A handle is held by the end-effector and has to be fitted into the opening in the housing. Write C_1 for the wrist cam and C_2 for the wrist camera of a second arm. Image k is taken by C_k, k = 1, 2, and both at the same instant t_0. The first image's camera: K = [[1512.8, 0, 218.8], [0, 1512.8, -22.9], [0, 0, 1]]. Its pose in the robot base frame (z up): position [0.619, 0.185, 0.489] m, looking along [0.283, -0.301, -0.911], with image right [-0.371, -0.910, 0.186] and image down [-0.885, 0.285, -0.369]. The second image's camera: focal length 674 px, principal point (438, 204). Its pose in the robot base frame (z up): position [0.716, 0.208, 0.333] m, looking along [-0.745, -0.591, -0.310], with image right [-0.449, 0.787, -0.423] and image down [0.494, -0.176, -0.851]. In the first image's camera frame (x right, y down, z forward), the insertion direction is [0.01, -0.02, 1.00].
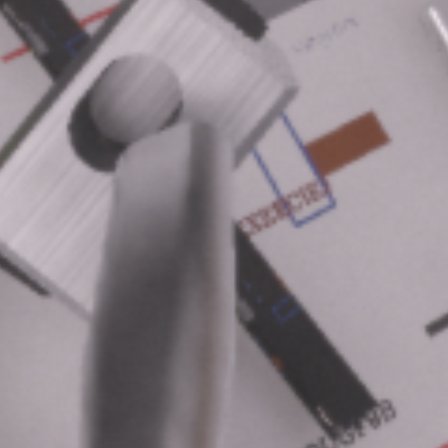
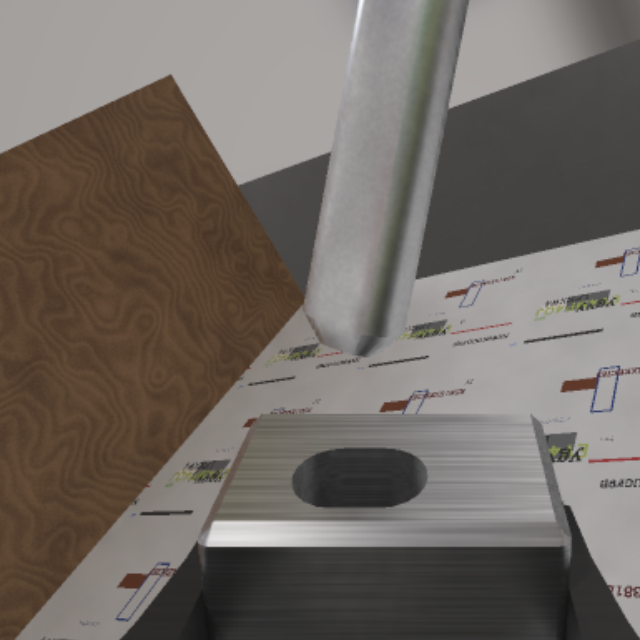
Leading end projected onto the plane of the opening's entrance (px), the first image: (179, 138)
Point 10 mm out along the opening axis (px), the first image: (120, 121)
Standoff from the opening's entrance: 0.0159 m
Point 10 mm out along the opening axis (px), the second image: (358, 413)
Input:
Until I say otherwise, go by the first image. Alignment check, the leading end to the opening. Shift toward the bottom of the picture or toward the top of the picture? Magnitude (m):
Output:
Up, 0.0037 m
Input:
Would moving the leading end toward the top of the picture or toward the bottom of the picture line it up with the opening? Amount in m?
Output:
Up, 0.0037 m
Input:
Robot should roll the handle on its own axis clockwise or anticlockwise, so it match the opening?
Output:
anticlockwise
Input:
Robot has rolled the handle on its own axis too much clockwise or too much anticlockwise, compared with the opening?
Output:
clockwise
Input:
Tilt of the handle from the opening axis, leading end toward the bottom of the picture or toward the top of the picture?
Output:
Up
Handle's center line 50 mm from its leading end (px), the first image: (160, 334)
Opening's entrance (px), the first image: (125, 113)
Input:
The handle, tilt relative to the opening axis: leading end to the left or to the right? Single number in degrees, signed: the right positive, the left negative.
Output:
-0.3
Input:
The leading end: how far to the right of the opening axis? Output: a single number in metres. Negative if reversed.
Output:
0.0080
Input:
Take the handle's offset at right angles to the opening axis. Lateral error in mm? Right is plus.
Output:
8.0 mm
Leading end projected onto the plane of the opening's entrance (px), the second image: (352, 440)
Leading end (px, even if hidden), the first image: (175, 153)
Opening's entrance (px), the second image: (360, 476)
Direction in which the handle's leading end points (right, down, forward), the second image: [-0.19, 0.98, 0.08]
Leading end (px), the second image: (348, 346)
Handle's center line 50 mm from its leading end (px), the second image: (412, 7)
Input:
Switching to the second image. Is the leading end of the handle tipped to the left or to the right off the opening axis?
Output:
Left
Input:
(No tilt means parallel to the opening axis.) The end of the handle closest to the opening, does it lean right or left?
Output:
It leans left.
